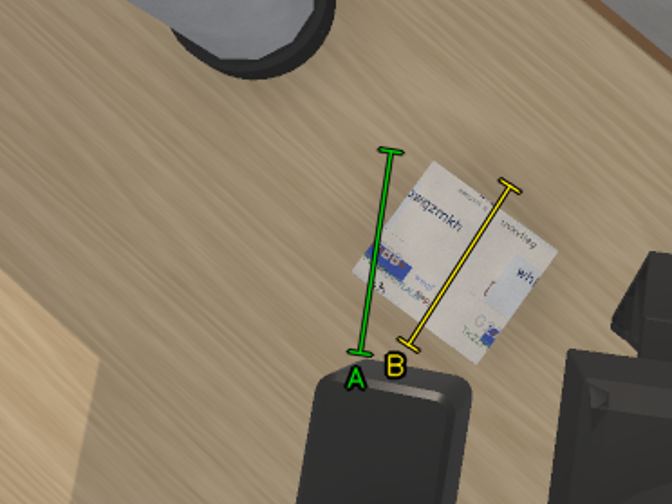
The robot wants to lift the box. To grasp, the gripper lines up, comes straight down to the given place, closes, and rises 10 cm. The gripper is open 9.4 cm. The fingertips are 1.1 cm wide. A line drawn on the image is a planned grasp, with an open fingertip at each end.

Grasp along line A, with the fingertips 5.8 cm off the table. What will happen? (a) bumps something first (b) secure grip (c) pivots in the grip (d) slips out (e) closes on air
e
